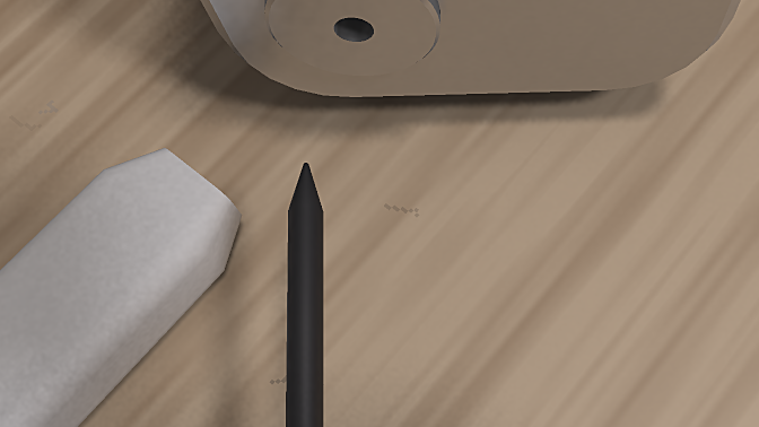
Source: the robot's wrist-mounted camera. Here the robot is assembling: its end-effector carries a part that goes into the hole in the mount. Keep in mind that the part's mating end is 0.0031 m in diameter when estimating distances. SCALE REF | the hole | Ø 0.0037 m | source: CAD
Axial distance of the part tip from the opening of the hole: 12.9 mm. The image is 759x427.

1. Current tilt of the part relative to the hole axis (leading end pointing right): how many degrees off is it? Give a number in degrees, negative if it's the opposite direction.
-2
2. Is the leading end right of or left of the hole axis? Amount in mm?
3.9 mm left
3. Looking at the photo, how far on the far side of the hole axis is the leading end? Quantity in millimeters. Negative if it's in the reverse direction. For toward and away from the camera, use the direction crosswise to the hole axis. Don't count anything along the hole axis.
+2.5
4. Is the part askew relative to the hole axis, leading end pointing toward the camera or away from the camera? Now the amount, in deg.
2 degrees toward
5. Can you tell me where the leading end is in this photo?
(306, 163)
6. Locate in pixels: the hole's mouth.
(353, 29)
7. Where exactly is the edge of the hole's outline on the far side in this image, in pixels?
(353, 41)
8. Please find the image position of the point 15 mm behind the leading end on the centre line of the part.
(305, 325)
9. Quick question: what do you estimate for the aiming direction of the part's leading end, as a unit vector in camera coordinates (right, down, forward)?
[-0.06, -0.97, 0.25]
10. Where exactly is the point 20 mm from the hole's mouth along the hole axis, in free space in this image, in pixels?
(348, 228)
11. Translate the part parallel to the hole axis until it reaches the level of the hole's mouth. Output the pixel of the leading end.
(311, 41)
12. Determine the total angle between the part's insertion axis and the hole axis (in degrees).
3
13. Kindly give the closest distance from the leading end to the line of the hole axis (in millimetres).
4.6
